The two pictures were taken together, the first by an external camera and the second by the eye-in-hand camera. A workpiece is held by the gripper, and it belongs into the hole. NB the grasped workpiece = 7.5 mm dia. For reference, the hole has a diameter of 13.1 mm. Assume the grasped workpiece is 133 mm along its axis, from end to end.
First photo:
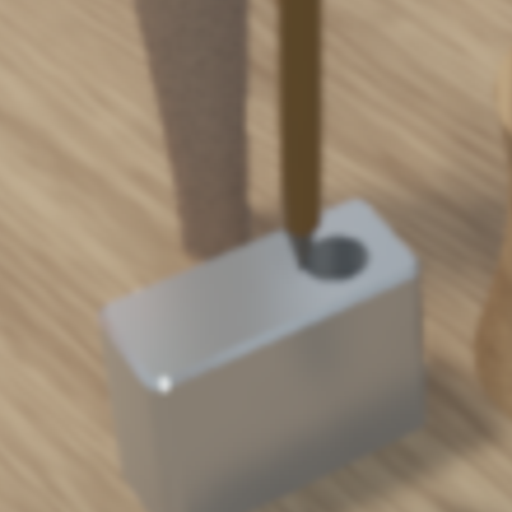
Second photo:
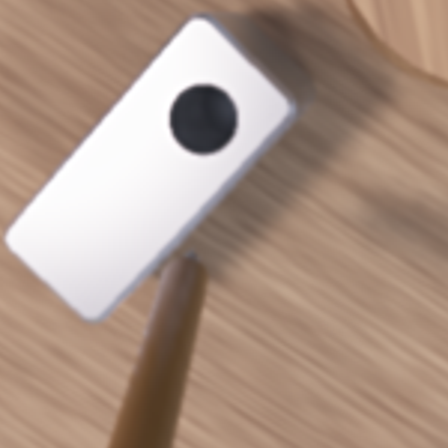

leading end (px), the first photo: (301,270)
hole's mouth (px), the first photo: (335,258)
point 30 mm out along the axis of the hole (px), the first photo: (328,142)
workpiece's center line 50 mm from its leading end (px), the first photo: (300,88)
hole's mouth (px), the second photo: (202,119)
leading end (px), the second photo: (193,251)
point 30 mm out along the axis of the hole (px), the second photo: (170,135)
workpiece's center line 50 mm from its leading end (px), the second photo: (163,364)
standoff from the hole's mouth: 17 mm
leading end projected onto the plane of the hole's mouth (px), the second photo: (208,235)
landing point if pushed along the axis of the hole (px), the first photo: (306,334)
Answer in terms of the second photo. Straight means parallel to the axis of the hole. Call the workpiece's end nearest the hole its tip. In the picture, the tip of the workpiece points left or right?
left
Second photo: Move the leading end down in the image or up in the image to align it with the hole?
up
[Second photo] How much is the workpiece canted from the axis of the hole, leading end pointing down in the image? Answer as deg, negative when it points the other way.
-7
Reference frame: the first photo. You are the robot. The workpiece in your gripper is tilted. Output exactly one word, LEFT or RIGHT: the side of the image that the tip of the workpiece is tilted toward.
LEFT
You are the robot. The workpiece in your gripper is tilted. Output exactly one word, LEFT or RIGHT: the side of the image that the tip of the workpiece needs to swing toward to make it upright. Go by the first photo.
RIGHT
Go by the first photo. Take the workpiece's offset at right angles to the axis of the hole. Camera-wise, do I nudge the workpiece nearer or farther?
farther
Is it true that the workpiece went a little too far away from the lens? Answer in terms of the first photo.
No
